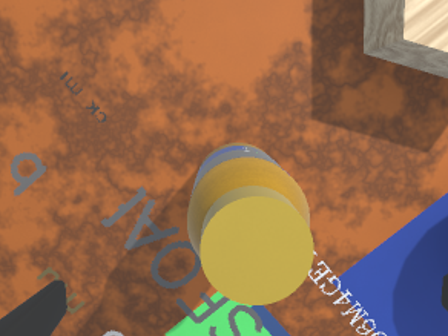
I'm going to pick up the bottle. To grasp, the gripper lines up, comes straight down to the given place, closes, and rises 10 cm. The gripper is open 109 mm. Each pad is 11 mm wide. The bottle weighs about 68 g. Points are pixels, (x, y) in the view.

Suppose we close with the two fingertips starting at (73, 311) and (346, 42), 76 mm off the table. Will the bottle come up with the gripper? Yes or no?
No
